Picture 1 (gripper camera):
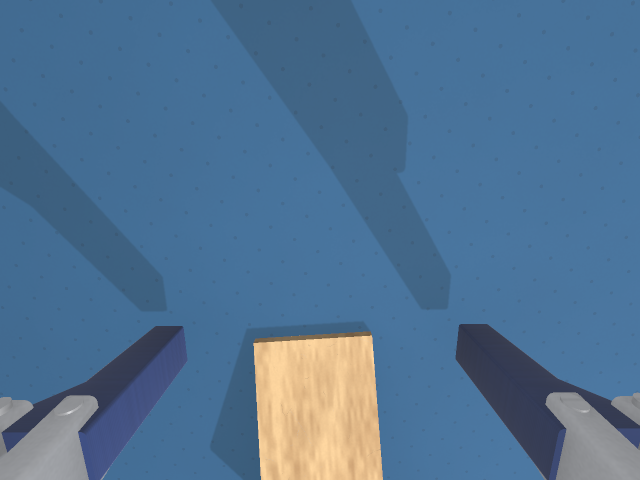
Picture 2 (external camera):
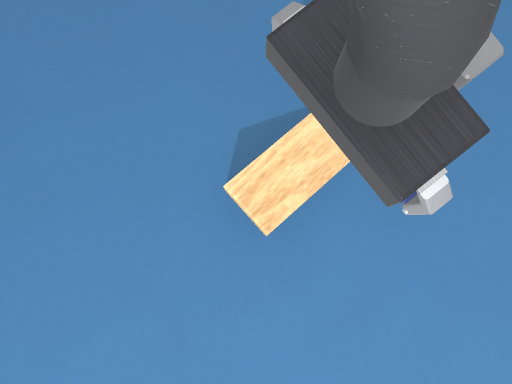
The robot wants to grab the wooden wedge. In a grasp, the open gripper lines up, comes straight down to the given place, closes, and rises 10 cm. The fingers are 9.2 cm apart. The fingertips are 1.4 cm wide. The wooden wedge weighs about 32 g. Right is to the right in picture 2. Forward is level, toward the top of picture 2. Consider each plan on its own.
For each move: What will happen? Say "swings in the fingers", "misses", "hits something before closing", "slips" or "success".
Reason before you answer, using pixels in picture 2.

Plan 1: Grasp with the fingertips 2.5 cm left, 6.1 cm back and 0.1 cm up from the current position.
Open fingertips: (265, 167) and (350, 273)
Their height above the table: 1.1 cm
Way in: a finger hits the wooden wedge at (257, 170).
Answer: hits something before closing

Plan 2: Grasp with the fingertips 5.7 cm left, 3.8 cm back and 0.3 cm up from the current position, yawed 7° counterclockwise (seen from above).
Open fingertips: (212, 139) and (309, 233)
Their height above the table: 1.3 cm
Way in: clear.
The fingers overlap it by 1.0 cm from their tips.
Width at the pads: 4.4 cm
Once gripped, the pads press on it about 5° from head-on.
Weight: about 32 g
Center of mass: (279, 182), 1.2 cm horizontally from the middle of where it's gripped
The pads can hold that.
Answer: success

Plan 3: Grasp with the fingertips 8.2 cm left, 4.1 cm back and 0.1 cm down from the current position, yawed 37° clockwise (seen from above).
Open fingertips: (223, 124) and (225, 258)
Their height above the table: 0.9 cm
Way in: clear.
The fingers overlap it by 1.7 cm from their tips.
They meet a corner or a slope.
That's too steep for friction to hold.
Answer: slips

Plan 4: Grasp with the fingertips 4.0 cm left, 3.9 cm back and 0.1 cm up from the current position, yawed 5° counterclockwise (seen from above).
Open fingertips: (239, 138) and (331, 236)
Their height above the table: 1.1 cm
Way in: clear.
The fingers overlap it by 0.9 cm from their tips.
Width at the pads: 4.2 cm
Once gripped, the pads press on it head-on.
Weight: about 32 g
Center of mass: (279, 182), 0.0 cm horizontally from the middle of where it's gripped
The pads can hold that.
Answer: success

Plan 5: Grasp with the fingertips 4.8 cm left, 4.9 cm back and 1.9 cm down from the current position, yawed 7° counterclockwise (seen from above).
Open fingertips: (226, 159) and (319, 250)
Their height above the table: -0.9 cm
Way in: a finger hits the table at (326, 243).
Answer: hits something before closing

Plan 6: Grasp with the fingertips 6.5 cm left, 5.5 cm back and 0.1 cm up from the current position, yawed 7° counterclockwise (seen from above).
Open fingertips: (201, 164) and (297, 259)
Their height above the table: 1.1 cm
Way in: clear.
The fingers overlap it by 1.5 cm from their tips.
Width at the pads: 4.3 cm
Once gripped, the pads press on it head-on.
Weight: about 32 g
Center of mass: (279, 182), 2.9 cm horizontally from the middle of where it's gripped
The pads can hold that.
Answer: success
